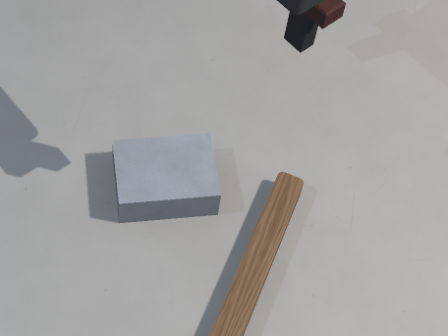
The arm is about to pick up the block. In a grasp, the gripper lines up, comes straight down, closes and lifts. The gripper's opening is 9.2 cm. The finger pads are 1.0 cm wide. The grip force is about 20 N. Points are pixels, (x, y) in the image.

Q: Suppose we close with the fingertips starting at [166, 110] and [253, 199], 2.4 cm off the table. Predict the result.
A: It slips out as the fingers close.
